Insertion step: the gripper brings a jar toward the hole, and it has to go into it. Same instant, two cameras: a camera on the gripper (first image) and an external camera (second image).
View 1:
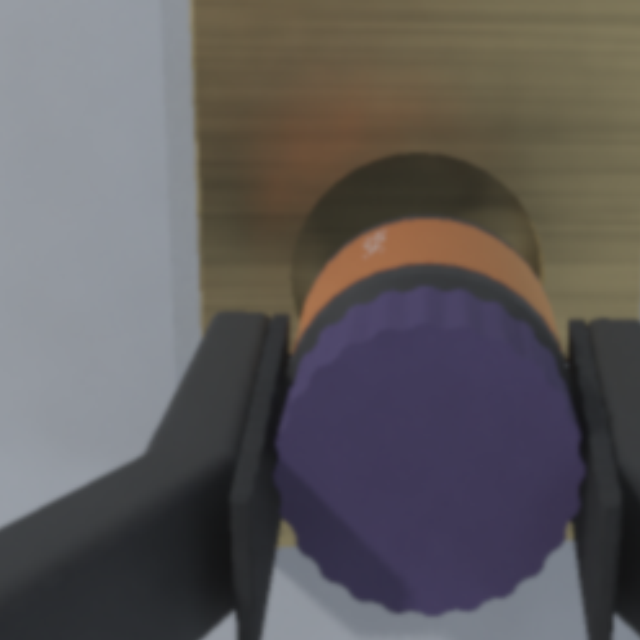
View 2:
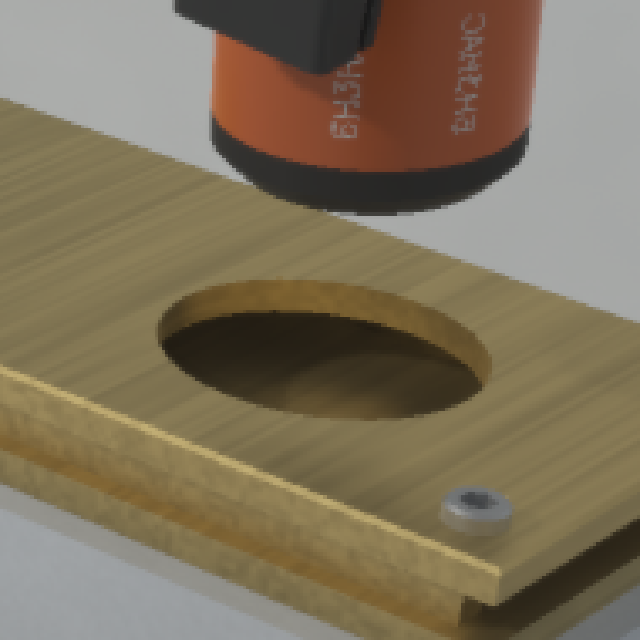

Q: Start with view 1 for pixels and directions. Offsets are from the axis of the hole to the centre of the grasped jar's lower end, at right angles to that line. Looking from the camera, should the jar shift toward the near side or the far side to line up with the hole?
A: Near side
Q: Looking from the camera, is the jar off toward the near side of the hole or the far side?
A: Far side
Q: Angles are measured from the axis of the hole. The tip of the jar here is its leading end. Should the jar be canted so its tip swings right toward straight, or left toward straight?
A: Left
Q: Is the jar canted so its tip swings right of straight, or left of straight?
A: Right
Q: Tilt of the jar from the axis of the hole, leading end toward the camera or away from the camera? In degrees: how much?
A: away, 3.3 degrees
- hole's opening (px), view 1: [418, 279]
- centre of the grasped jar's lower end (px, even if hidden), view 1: [427, 335]
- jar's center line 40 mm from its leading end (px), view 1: [429, 468]
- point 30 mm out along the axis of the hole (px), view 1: [446, 365]
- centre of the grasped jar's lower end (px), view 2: [365, 160]
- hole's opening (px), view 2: [323, 346]
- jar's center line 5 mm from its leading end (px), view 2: [370, 98]
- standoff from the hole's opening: 16.0 mm
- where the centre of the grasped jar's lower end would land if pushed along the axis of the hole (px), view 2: [335, 353]
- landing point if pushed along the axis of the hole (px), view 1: [414, 292]
